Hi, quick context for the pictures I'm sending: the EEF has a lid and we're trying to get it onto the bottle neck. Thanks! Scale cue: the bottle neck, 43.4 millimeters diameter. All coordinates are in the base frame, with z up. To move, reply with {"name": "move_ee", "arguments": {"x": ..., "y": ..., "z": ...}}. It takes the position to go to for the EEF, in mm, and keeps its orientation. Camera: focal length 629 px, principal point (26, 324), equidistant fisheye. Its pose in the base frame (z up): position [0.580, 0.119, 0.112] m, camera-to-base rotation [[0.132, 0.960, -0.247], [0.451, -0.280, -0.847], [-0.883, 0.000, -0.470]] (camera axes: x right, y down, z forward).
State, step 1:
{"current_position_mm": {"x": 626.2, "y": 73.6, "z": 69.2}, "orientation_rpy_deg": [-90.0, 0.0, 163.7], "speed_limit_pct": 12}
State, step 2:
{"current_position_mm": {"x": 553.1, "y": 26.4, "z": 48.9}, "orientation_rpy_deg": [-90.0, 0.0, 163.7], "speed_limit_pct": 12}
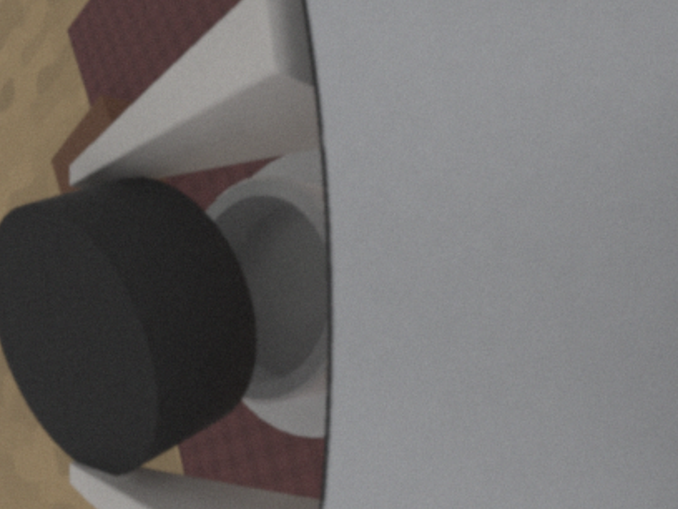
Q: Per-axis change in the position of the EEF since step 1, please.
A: {"x": -73.1, "y": -47.2, "z": -20.3}
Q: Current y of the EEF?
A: 26.4 mm
